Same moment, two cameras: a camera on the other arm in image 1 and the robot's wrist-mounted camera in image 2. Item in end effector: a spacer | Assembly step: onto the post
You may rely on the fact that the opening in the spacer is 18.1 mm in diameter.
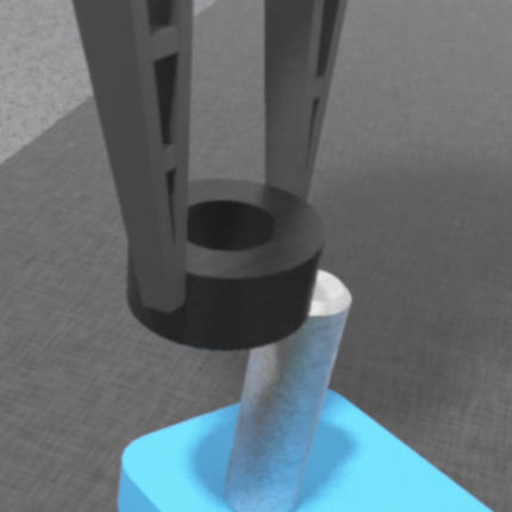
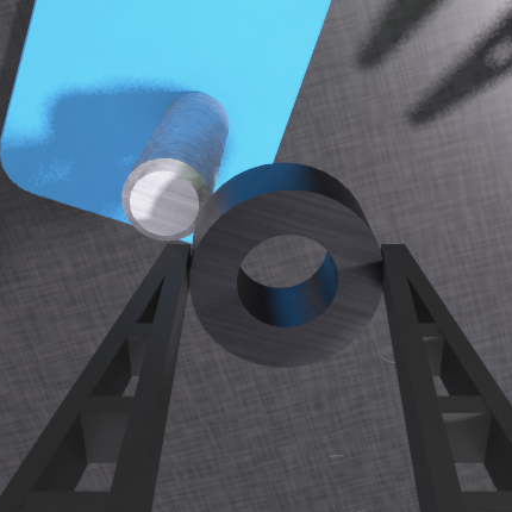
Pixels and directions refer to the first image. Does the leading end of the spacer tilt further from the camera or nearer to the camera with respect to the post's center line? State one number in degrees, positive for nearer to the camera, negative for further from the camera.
-4
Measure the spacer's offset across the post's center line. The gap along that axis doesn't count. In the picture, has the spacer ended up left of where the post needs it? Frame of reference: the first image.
Yes
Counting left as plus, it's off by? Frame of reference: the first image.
16.7 mm
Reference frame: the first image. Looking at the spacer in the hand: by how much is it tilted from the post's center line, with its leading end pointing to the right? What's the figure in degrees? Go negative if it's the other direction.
2
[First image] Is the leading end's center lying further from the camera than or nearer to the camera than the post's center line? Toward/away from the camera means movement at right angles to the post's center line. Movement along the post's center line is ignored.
Nearer
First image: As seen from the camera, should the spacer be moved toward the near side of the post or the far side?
far
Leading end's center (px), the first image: (217, 296)
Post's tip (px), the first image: (309, 284)
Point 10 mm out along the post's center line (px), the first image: (319, 238)
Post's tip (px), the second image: (164, 203)
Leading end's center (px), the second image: (281, 246)
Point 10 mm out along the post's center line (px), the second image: (156, 223)
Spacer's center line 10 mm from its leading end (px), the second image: (285, 268)
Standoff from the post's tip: 3.8 mm
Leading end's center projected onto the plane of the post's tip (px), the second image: (281, 238)
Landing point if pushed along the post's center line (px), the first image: (214, 314)
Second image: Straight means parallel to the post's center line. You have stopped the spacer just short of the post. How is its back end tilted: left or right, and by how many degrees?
Right, 5°
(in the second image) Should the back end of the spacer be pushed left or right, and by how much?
Left, 5°
